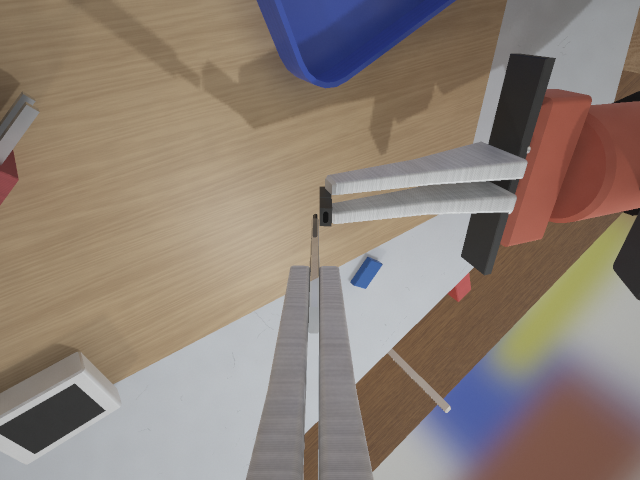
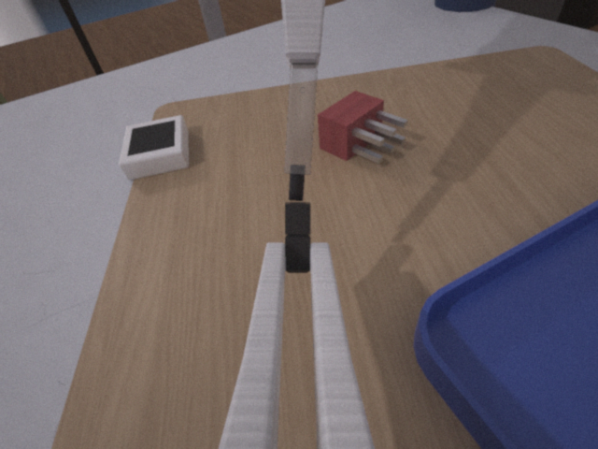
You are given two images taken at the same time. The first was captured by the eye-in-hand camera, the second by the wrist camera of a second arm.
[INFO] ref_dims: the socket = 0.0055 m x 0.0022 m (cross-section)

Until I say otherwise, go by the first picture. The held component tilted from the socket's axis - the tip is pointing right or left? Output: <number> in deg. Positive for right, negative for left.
0

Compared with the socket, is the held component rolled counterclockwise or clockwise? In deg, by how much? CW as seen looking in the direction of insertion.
0 degrees

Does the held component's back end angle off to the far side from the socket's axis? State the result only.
no

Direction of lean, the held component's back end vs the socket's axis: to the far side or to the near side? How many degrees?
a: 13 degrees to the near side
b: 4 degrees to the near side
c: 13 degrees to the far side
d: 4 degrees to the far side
b

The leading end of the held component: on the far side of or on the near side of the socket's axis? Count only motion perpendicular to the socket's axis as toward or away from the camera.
far side

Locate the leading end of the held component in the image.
[315, 219]

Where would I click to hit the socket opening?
[325, 217]

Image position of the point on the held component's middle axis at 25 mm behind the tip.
[314, 247]

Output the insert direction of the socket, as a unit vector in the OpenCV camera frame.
[0.00, -0.51, 0.86]

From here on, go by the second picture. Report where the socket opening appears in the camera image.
[297, 203]

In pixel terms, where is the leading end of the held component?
[295, 200]

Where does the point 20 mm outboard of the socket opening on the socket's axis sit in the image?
[297, 141]

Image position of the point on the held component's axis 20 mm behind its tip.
[299, 141]

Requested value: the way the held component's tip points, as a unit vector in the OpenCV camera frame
[-0.06, 0.98, 0.19]

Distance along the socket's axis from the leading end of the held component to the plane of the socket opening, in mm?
0.3 mm

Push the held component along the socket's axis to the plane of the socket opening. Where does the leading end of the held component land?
[295, 201]

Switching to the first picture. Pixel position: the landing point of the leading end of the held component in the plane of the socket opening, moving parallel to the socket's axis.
[315, 218]
